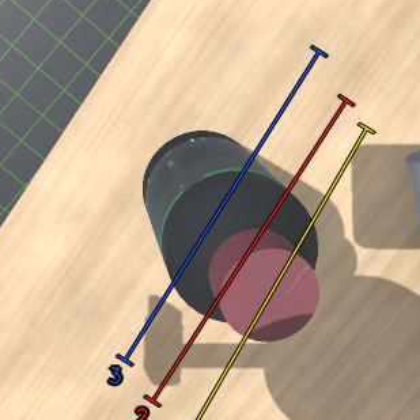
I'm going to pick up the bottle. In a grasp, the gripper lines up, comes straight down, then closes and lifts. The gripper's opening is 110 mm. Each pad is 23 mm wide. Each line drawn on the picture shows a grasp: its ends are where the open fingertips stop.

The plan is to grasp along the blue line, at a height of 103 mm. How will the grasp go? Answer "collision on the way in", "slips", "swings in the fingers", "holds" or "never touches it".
slips
